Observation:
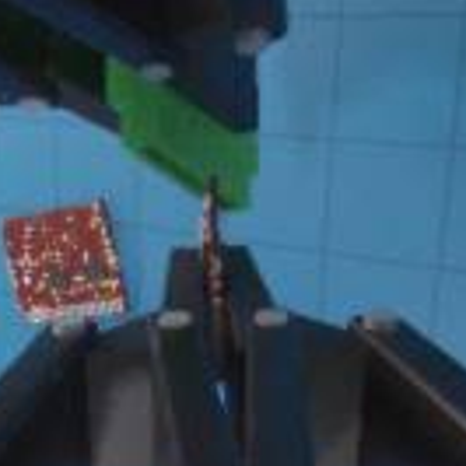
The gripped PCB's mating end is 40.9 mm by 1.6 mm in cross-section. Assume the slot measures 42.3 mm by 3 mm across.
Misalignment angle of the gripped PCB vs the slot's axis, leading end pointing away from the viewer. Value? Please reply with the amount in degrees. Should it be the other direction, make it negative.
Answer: 0.0
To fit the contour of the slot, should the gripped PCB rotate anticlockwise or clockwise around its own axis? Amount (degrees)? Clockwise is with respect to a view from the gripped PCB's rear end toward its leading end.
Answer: 23.3 degrees anticlockwise
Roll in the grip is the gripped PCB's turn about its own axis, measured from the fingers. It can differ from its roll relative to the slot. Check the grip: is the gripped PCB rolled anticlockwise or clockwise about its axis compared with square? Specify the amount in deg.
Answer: 0.0 degrees
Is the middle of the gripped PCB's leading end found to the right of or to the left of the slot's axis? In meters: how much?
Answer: 0.0025 m right
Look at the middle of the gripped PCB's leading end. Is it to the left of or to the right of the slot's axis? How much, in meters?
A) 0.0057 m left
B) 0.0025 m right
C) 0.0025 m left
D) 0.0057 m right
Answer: B
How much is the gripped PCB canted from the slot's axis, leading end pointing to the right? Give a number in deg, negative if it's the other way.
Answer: 0.0
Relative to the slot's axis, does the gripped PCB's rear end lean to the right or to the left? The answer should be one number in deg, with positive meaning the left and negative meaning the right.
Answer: 0.0
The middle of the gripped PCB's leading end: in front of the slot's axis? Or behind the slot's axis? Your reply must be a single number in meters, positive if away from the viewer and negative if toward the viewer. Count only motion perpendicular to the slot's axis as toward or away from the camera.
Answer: 0.0028
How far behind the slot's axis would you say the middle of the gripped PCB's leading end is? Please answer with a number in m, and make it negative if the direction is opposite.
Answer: 0.0028
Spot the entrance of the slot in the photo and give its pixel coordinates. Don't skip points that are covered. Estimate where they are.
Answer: [193, 181]
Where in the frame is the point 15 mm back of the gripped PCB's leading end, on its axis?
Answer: [209, 290]
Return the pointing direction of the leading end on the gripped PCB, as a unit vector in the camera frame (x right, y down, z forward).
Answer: [-0.01, -0.99, 0.14]
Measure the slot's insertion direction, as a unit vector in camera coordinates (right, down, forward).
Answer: [-0.01, -0.99, 0.14]
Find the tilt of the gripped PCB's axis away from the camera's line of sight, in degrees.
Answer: 74.5
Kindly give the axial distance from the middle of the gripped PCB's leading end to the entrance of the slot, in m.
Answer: 0.0045
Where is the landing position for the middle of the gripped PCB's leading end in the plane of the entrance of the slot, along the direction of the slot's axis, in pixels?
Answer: [207, 185]
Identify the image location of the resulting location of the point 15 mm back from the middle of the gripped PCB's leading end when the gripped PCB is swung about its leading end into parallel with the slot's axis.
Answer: [209, 290]
